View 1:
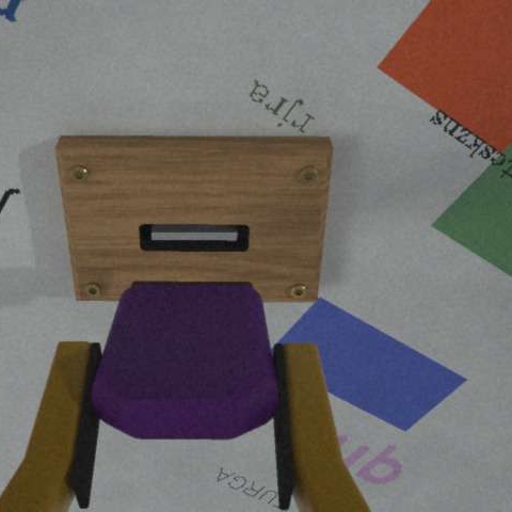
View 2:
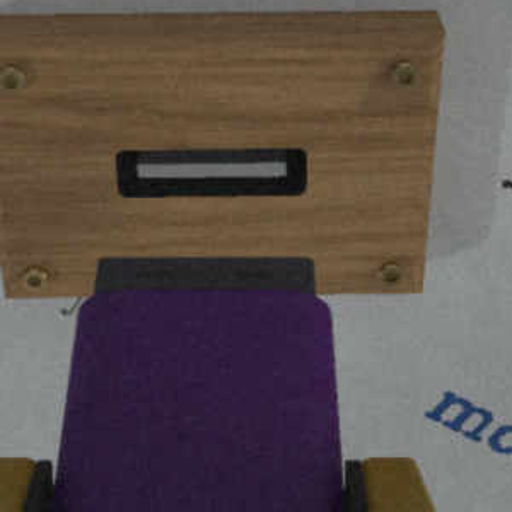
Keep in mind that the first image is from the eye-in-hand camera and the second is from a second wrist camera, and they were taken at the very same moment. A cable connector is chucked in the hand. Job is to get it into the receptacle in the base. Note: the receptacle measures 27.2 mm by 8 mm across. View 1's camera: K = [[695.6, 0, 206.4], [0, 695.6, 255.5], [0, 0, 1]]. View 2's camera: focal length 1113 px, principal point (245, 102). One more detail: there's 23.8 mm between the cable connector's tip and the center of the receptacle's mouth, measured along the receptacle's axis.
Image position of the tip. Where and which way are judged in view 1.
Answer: (191, 296)
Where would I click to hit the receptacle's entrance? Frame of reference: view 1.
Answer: (194, 238)
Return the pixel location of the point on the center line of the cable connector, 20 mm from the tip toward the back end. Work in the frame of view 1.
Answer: (189, 337)
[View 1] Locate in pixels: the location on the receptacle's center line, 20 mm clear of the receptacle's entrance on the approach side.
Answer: (191, 285)
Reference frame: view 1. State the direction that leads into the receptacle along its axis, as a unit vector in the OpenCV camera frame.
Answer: [0.02, -0.56, 0.83]
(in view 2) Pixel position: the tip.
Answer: (206, 275)
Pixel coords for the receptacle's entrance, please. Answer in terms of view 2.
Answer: (211, 173)
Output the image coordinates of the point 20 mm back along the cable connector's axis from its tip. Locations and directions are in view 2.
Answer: (201, 417)
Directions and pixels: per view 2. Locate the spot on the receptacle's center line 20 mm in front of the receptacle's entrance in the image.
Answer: (209, 257)
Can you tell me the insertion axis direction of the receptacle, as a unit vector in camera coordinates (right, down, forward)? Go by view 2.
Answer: [-0.01, -0.48, 0.88]
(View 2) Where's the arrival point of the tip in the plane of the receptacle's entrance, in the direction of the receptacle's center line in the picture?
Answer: (209, 172)
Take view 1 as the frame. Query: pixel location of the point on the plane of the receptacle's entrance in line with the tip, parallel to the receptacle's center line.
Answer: (195, 238)
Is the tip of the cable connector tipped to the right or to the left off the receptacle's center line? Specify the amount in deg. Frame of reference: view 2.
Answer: 0.0°
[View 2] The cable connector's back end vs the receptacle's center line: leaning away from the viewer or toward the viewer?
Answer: Away
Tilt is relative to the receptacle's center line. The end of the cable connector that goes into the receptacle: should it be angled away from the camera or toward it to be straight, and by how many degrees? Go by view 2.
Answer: Away from the camera, 14.1°
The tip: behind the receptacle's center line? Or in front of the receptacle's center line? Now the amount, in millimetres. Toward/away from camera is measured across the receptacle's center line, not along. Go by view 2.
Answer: 0.1 mm in front
